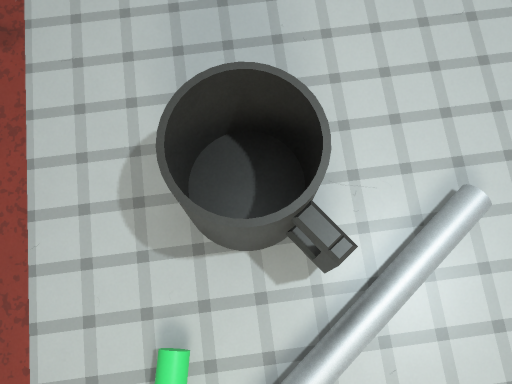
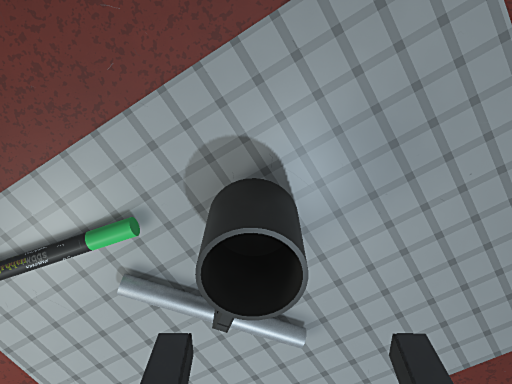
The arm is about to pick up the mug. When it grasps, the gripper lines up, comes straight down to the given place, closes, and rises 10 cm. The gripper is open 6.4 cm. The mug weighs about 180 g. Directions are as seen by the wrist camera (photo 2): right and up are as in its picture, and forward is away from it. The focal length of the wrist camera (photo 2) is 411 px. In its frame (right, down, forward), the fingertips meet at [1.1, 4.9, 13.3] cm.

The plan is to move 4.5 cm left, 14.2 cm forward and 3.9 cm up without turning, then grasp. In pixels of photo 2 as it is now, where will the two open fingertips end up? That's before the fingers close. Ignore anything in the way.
[158, 207] and [253, 207]

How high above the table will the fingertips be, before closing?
5.0 cm

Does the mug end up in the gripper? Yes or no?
No

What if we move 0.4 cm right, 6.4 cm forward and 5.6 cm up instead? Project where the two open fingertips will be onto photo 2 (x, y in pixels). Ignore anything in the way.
[222, 179] and [355, 178]

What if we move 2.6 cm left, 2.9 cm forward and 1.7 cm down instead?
[138, 358] and [300, 359]

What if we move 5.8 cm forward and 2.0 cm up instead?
[211, 255] and [349, 255]

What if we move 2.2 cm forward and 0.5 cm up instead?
[201, 308] and [371, 308]
